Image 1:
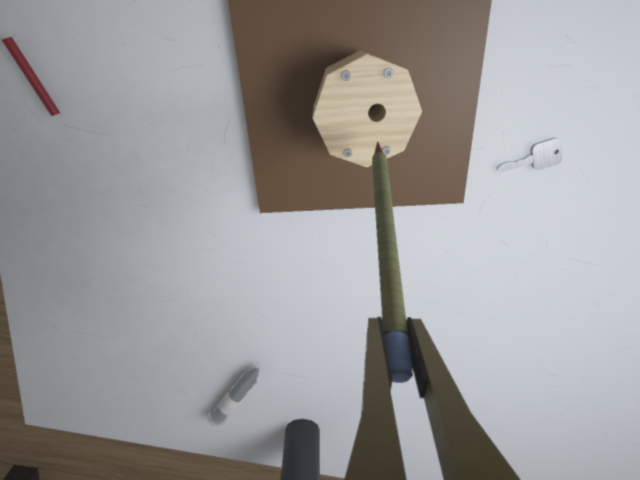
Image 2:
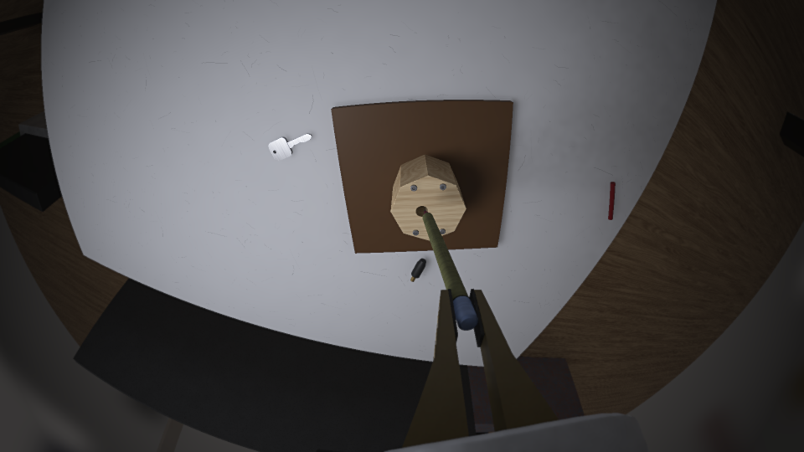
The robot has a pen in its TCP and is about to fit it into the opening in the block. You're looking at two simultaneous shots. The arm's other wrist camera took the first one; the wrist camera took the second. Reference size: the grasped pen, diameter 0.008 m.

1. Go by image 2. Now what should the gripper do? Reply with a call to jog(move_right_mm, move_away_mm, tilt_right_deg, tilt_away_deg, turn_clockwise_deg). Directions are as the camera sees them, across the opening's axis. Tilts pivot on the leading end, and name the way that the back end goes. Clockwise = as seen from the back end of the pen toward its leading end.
jog(-2.5, 12.6, -5, 13, 0)
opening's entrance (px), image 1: x=377, y=112
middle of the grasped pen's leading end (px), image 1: x=377, y=142
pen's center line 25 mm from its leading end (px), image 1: x=379, y=165
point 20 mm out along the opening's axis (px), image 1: x=381, y=119
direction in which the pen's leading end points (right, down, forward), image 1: [0.07, -0.68, 0.73]
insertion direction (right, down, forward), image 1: [0.01, -0.48, 0.88]
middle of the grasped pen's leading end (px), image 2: x=424, y=210
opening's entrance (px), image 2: x=421, y=211
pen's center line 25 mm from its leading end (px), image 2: x=428, y=220
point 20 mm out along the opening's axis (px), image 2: x=422, y=223
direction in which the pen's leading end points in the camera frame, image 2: [-0.05, -0.34, 0.94]
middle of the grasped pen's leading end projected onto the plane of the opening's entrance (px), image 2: x=423, y=198
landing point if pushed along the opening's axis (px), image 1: x=373, y=134

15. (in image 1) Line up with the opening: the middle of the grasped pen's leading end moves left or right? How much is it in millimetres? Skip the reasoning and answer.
1.1 mm right

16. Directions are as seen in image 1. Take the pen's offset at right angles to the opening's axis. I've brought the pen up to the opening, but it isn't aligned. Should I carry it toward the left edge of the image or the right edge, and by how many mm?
The right edge, 1.1 mm
